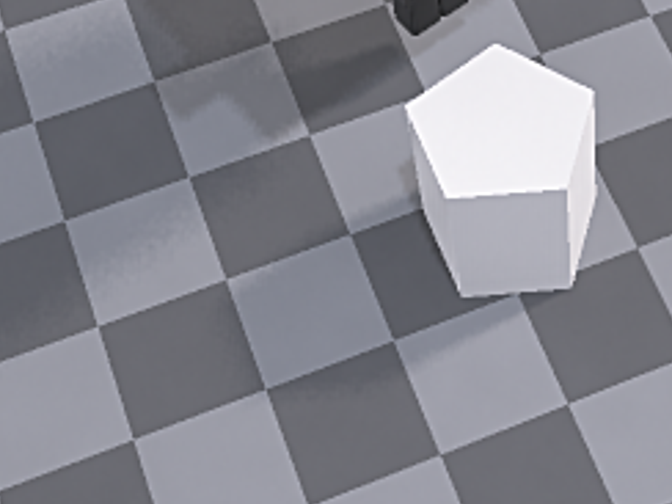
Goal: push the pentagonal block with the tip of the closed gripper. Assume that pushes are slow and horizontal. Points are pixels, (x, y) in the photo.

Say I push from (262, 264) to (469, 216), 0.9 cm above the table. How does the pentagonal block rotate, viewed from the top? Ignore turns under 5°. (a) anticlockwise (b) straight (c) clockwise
b
